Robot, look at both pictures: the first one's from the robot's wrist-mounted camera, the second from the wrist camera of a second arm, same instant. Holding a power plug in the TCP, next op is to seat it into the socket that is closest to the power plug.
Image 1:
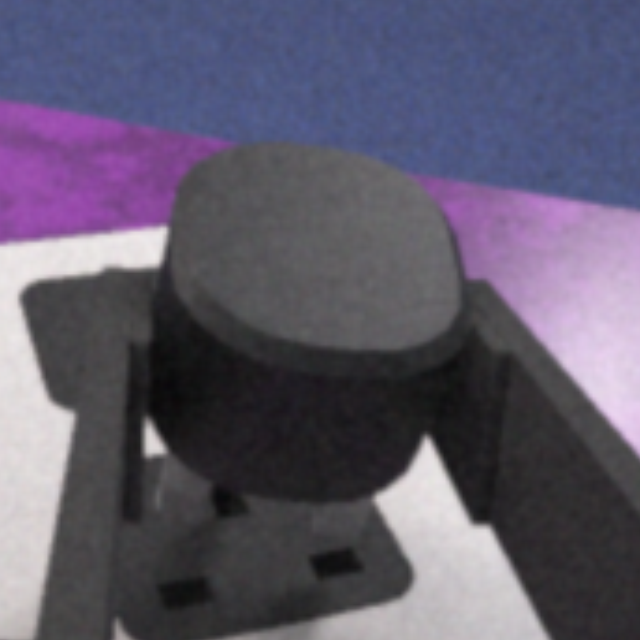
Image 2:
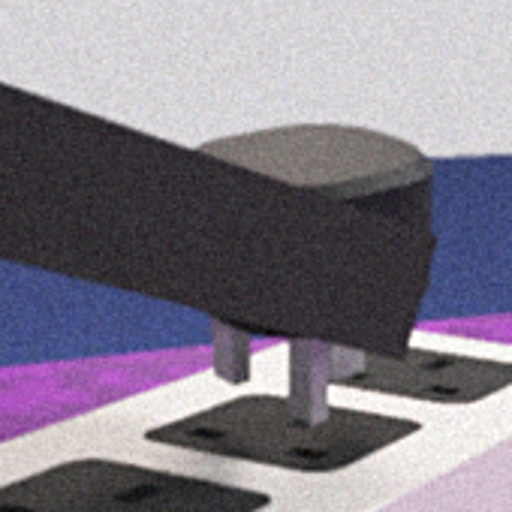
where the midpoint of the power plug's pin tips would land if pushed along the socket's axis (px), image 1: [250, 508]
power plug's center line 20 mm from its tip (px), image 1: [284, 374]
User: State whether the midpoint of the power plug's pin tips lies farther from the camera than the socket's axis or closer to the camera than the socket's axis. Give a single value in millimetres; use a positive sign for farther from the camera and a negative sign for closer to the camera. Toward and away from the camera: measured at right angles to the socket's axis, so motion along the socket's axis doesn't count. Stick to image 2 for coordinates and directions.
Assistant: 2
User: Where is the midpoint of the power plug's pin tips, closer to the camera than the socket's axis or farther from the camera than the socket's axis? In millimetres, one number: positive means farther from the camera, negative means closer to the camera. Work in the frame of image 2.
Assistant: 2
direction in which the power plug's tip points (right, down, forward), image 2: [-0.06, 0.89, 0.45]
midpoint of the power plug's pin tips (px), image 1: [254, 469]
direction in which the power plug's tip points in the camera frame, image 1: [-0.17, 0.85, 0.49]
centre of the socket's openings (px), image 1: [241, 531]
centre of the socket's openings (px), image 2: [285, 430]
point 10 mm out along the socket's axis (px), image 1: [246, 483]
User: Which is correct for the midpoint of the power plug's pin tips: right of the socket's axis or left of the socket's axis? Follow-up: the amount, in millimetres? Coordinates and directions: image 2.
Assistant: 5 mm right
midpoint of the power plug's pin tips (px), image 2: [310, 385]
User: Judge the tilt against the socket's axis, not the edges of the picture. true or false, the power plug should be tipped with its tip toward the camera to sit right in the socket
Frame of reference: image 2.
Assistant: true
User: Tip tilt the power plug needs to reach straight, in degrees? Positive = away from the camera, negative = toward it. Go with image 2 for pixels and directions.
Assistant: -8.5°
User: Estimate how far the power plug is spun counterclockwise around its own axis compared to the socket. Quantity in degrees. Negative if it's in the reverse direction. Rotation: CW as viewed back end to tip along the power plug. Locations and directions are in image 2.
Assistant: -16.2
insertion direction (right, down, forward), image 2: [-0.03, 0.95, 0.32]
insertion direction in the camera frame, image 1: [-0.06, 0.91, 0.42]
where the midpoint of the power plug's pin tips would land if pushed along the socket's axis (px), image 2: [310, 426]
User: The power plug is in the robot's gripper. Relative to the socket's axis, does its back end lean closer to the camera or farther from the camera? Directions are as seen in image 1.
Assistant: closer
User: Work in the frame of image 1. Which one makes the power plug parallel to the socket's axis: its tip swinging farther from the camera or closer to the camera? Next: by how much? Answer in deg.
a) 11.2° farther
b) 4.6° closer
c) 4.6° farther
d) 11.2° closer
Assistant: b
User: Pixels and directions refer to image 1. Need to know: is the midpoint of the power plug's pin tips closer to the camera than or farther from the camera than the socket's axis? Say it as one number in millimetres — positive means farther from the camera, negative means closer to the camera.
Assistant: 5
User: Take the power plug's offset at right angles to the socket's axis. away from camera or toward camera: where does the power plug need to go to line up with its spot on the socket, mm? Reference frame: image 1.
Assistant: toward camera, 5 mm
